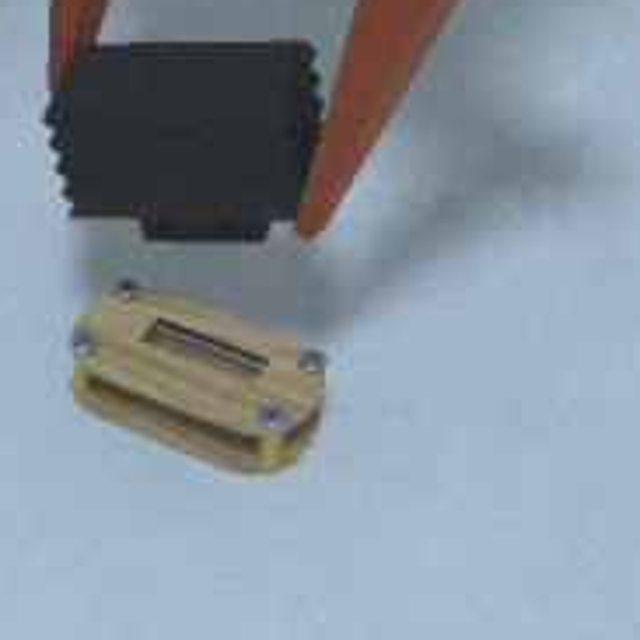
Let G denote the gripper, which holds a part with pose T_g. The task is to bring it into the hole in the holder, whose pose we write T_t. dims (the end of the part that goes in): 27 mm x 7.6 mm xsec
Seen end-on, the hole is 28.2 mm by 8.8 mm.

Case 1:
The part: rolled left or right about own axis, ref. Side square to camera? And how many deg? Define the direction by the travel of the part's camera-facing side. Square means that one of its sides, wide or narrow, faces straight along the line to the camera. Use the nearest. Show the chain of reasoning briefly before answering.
Across its lower end, its midline runs from (152, 230) to (267, 232)
Square to the camera, that would run from (150, 245) to (268, 217)
So it's rolled about 22° left
Answer: left, 22 degrees

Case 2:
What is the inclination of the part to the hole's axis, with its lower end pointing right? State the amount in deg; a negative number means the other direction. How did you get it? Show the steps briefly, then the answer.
Lower end at (209, 231)
30 mm back along its center line: (185, 118)
If it were straight, that would be at (218, 118)
The difference has a component of 33.7 px left
At about 4.91 px/mm, that's 33.7 / 4.91 = 6.9 mm
Its rear end leans asin(6.9 / 30) = 13° that way, so its lower end points right
Answer: 13

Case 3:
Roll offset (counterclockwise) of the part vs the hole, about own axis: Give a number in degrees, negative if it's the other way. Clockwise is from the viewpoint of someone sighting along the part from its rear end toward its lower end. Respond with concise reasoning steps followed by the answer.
Across its lower end, its midline runs from (152, 230) to (267, 232)
Matched to the hole, that would run from (157, 221) to (263, 241)
So it's rolled about 13° counterclockwise
Answer: 13

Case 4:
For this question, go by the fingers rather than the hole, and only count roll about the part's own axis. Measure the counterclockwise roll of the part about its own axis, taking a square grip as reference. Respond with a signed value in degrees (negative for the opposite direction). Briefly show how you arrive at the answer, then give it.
Across its lower end, its midline runs from (152, 230) to (267, 232)
Square in the fingers, that would run from (161, 217) to (259, 246)
So it's rolled about 21° counterclockwise
Answer: 21
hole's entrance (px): (205, 350)
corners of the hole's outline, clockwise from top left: (158, 316), (271, 360), (253, 384), (139, 340)
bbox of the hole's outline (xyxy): [139, 316, 271, 384]
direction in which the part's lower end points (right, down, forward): [0.22, 0.65, 0.73]
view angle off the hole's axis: 47 degrees
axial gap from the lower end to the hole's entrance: 31.6 mm
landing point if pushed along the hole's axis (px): (200, 340)
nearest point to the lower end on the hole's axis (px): (214, 241)
